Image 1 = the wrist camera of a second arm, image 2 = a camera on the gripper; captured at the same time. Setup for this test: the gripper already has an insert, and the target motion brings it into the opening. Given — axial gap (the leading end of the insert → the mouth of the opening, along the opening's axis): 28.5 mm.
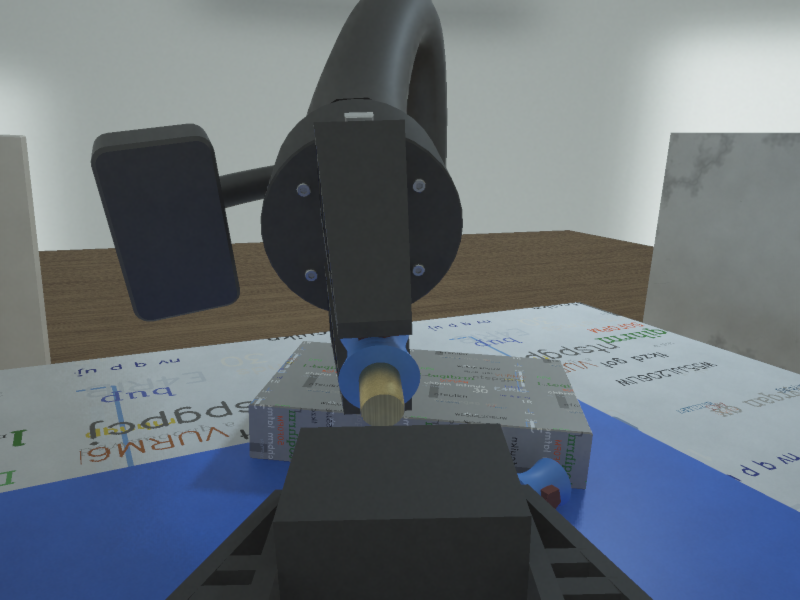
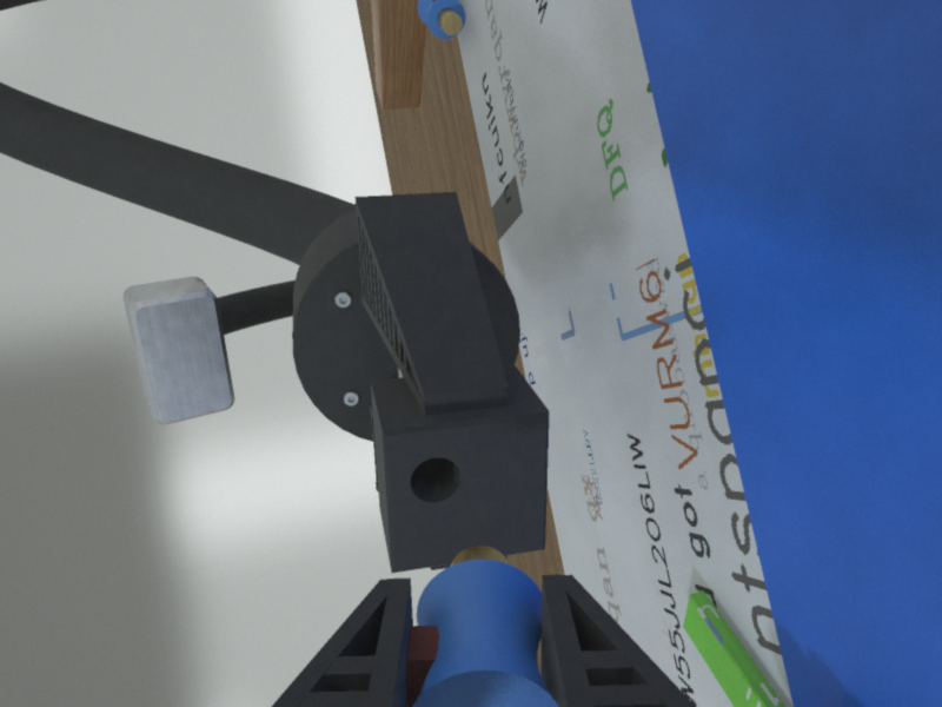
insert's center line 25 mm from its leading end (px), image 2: (483,679)
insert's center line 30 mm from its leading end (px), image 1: (375,338)
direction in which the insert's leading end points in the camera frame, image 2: [-0.01, -0.29, 0.96]
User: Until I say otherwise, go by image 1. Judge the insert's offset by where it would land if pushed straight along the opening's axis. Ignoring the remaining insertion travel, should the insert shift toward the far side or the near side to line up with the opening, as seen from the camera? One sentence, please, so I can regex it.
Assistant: It should shift toward the near side.
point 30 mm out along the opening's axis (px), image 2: (467,573)
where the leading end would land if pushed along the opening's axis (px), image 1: (380,486)
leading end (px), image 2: (480,570)
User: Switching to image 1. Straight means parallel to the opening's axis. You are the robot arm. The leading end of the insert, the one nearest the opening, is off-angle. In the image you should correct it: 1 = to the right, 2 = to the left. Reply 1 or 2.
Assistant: 2
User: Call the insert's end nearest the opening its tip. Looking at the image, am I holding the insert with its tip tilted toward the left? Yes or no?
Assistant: No
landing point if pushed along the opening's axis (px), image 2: (447,482)
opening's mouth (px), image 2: (435,480)
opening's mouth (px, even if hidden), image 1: (374,474)
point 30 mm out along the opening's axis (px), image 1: (378,398)
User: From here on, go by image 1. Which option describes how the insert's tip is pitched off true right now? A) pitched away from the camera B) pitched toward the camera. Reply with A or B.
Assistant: A
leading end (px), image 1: (382,411)
